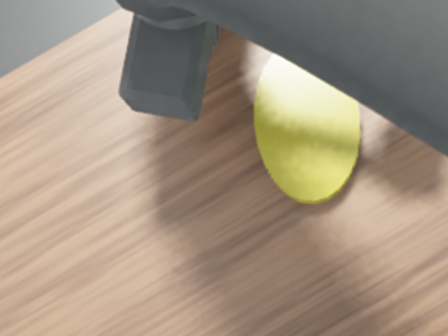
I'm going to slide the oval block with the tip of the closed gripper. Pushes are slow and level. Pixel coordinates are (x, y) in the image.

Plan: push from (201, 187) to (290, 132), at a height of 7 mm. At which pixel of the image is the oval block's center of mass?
(307, 122)

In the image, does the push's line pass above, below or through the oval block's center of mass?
Through it

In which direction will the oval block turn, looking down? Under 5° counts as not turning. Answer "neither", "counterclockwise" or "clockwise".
neither
